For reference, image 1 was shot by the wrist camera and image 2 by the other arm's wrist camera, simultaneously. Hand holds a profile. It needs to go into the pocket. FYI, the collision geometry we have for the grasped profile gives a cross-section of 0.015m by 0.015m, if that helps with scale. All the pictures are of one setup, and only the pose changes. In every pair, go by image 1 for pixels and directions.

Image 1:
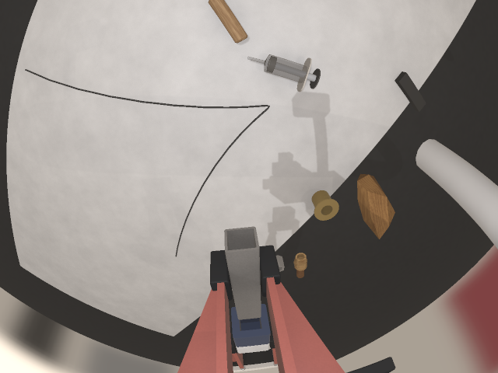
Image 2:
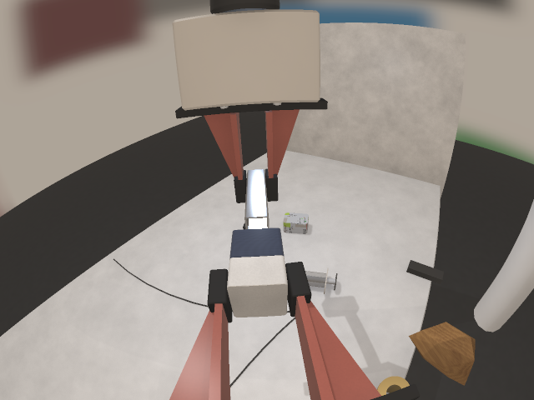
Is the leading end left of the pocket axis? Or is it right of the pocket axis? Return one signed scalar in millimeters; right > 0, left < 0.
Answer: 0.0

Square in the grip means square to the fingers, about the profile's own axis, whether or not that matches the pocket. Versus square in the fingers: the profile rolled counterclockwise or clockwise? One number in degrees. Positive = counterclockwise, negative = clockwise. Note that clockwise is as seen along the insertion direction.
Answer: 0.0

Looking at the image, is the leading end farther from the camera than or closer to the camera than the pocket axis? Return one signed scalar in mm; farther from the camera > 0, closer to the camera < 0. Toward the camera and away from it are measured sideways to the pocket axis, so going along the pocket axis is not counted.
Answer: 0.0

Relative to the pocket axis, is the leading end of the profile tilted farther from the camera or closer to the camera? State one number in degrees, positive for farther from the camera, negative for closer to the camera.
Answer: 0.0

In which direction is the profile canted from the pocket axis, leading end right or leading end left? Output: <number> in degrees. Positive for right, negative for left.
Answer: 0.0
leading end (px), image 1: (248, 309)
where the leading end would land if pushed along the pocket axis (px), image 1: (249, 320)

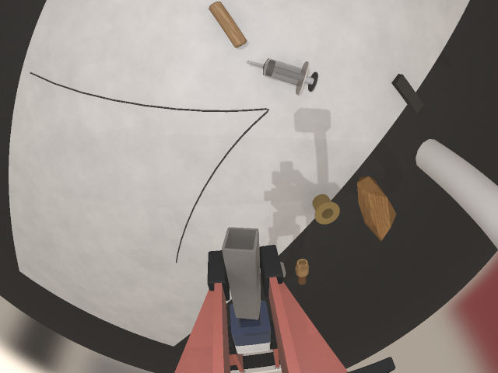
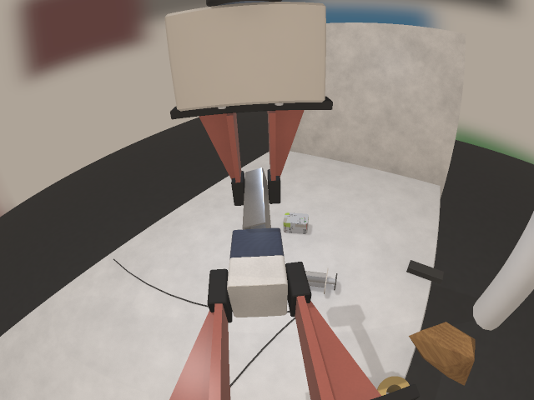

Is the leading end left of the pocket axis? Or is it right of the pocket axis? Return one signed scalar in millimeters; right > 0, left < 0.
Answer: 0.0

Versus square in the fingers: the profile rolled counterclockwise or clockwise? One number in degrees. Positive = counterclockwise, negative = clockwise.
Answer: -13.1

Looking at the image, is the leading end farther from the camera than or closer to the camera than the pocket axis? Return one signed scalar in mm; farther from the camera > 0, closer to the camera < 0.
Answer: 0.0

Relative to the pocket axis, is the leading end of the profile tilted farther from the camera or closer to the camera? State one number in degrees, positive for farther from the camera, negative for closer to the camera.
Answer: 3.3

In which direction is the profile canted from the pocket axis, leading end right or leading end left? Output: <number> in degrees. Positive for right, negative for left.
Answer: -0.1
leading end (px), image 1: (248, 309)
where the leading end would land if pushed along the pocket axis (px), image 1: (249, 317)

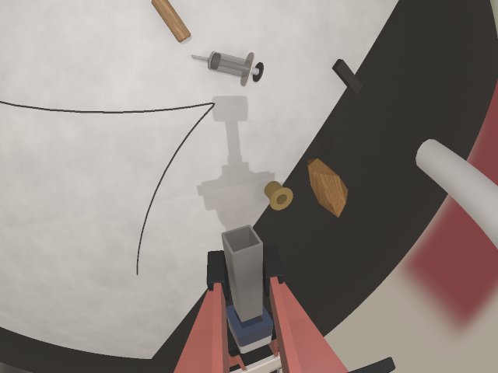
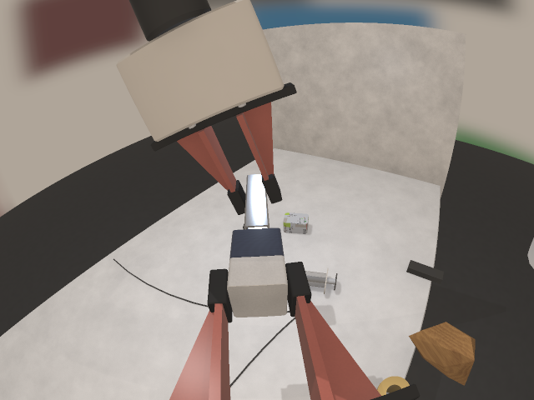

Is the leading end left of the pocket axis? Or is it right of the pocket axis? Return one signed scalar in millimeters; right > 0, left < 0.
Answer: 0.0

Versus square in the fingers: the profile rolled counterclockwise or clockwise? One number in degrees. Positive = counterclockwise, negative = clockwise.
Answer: 17.9

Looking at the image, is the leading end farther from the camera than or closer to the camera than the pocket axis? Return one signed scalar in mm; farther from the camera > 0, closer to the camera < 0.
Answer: 0.0

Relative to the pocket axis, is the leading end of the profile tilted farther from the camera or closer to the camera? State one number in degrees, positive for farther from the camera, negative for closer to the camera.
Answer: -0.1

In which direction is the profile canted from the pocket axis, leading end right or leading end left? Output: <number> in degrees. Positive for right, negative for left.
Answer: 0.2
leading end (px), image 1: (247, 309)
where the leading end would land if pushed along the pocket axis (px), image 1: (248, 315)

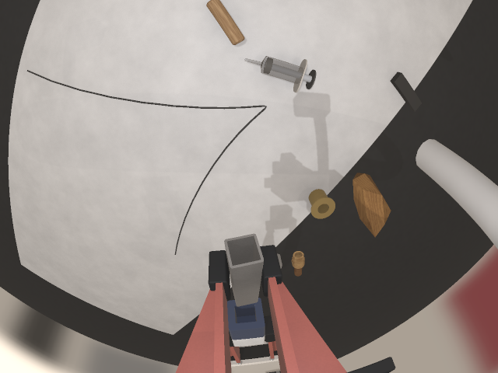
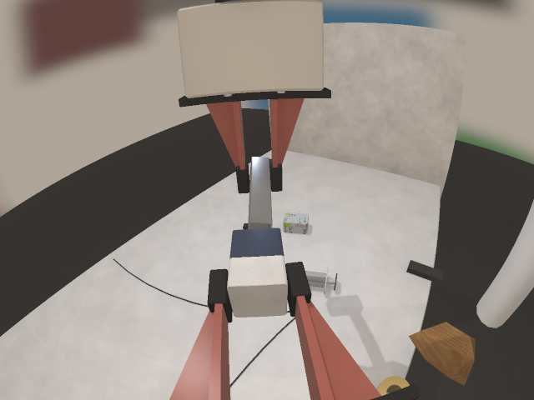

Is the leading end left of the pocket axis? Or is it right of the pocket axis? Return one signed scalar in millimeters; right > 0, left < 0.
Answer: 1.5

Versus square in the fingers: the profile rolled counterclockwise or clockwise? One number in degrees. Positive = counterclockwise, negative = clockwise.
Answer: 7.7

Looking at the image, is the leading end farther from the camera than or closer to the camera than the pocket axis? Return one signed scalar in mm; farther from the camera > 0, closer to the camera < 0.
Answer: 4.4

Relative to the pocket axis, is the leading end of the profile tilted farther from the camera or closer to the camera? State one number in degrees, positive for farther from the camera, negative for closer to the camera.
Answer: 14.6

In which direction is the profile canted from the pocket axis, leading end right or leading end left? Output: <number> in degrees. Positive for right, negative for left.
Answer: -1.4
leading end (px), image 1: (244, 294)
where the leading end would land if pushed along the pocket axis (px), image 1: (246, 308)

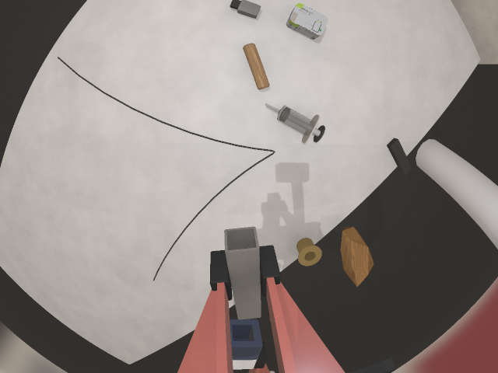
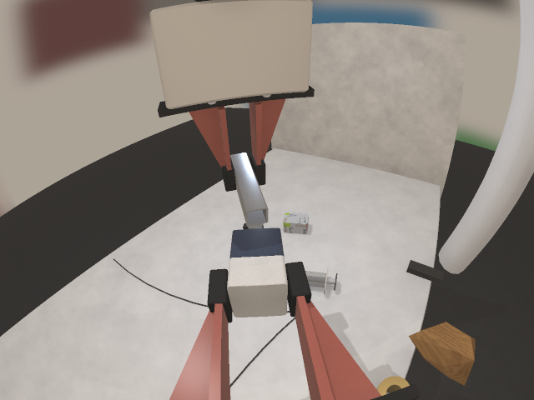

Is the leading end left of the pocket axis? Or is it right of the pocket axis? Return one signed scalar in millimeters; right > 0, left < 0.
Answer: 0.0

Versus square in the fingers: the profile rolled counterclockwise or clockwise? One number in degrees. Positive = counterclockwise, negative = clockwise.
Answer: 0.1

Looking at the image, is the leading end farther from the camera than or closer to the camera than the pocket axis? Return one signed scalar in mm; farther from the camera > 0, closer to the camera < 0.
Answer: 0.1

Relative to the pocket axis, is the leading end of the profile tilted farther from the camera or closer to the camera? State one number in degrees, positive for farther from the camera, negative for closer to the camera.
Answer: 14.9

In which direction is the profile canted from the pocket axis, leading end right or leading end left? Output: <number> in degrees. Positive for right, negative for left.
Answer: 8.7
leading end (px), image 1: (248, 309)
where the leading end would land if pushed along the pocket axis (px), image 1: (242, 332)
